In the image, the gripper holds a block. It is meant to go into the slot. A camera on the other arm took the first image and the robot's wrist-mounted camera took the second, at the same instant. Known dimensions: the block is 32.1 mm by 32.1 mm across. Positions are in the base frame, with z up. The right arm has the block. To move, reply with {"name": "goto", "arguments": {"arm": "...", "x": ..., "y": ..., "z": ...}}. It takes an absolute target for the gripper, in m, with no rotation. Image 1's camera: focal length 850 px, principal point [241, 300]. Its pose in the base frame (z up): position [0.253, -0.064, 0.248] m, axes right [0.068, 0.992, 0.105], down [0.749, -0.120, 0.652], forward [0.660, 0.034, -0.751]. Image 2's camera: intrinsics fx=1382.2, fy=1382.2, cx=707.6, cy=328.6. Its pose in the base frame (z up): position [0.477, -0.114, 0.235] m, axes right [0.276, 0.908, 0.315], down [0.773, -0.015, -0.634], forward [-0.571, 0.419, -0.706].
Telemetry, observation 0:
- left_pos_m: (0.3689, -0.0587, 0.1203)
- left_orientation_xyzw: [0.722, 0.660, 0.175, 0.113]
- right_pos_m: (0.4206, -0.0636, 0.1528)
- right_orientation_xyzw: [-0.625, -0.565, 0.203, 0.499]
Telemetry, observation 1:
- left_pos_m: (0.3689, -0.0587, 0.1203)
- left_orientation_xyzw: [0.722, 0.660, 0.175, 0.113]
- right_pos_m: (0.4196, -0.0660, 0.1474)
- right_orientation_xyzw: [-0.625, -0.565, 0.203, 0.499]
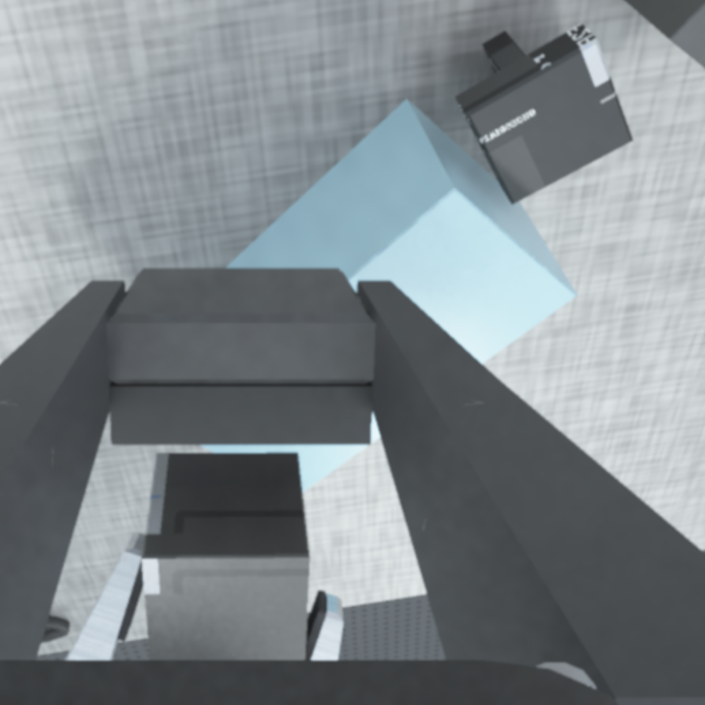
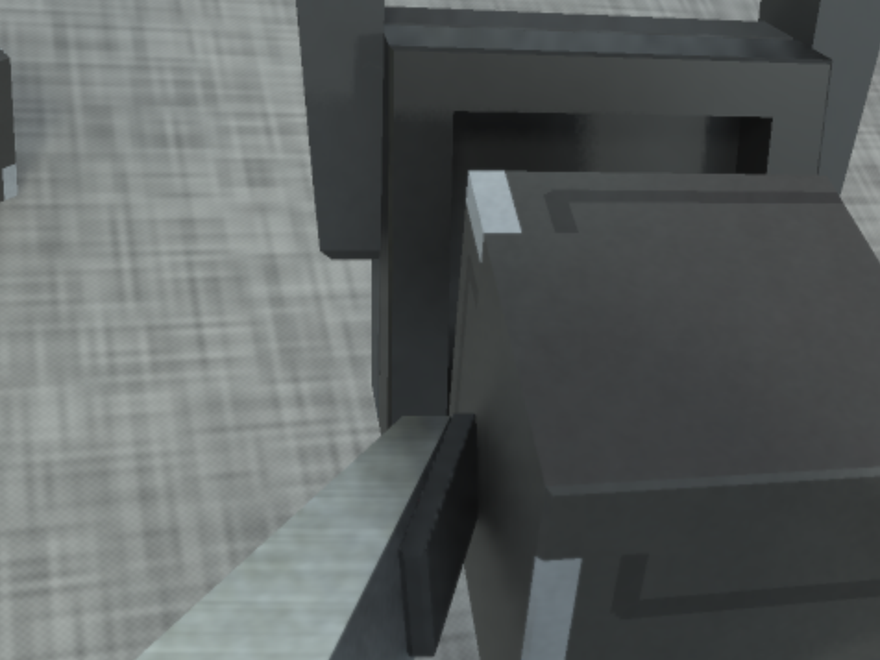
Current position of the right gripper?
(0.4196, -0.0660, 0.1474)
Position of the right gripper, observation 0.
(0.4206, -0.0636, 0.1528)
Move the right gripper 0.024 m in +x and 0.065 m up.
{"name": "goto", "arguments": {"arm": "right", "x": 0.4436, "y": -0.0660, "z": 0.2124}}
